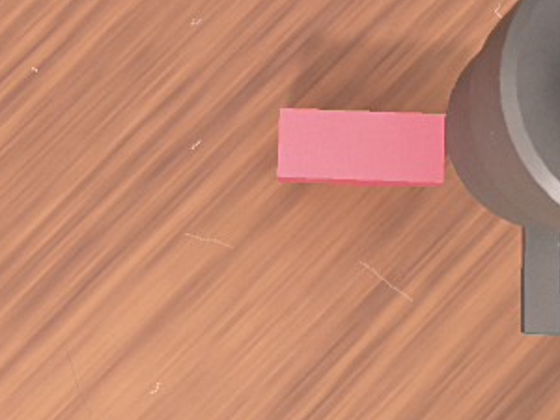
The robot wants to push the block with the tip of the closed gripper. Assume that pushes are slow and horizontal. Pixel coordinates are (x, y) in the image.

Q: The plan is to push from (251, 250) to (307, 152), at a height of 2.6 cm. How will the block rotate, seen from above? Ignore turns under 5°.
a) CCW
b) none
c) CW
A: c
